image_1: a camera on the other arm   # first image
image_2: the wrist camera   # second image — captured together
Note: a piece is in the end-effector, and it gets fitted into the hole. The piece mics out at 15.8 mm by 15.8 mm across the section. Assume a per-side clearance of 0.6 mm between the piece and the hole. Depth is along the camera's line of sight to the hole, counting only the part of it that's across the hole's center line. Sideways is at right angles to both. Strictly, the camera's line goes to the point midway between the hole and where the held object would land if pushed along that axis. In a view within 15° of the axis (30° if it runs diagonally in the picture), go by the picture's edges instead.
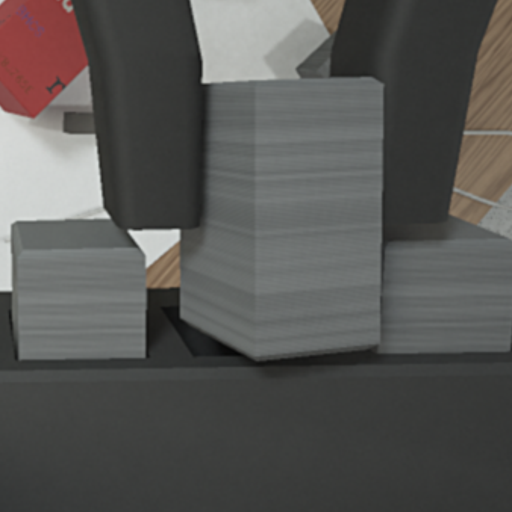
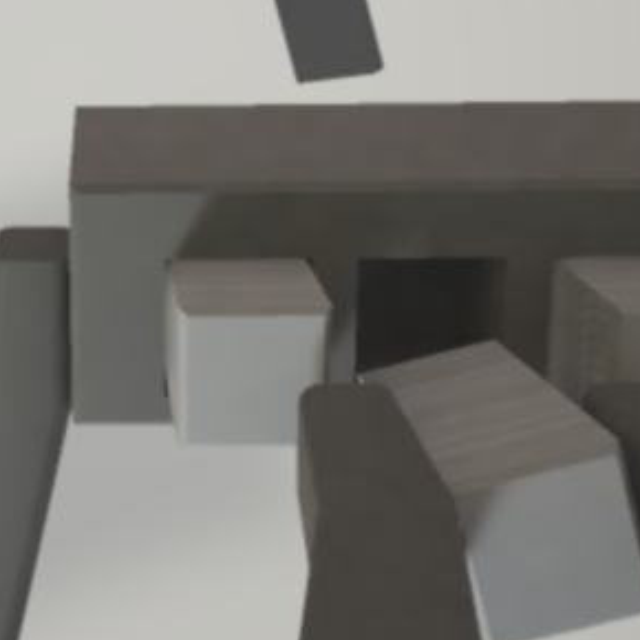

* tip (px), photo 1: (273, 336)
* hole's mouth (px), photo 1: (238, 328)
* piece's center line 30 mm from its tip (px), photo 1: (274, 89)
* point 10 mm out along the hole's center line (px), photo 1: (241, 257)
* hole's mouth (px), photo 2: (429, 327)
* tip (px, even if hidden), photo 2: (439, 420)
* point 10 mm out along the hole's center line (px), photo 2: (457, 364)
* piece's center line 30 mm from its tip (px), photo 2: (549, 546)
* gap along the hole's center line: 3.2 mm
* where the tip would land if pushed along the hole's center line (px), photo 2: (431, 407)
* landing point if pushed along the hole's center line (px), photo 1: (272, 360)
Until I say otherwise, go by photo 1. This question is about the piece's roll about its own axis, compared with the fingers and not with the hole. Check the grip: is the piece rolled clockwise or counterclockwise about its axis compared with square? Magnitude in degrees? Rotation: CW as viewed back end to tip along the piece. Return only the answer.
counterclockwise, 14°
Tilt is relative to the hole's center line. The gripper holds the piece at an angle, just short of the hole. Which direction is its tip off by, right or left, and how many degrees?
Right, 2 degrees
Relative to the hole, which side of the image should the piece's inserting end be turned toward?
Left
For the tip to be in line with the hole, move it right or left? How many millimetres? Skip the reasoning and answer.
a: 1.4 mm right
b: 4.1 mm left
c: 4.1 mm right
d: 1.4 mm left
b
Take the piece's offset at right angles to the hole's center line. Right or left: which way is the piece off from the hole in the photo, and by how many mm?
Right, 4.1 mm
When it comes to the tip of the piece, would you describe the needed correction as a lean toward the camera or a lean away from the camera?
Away
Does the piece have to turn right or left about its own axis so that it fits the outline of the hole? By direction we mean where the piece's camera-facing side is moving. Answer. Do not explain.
left
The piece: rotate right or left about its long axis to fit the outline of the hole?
left
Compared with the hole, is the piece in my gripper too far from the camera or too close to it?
It's too close to the camera.
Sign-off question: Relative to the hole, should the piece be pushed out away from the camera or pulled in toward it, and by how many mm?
Out away from the camera, 9.0 mm
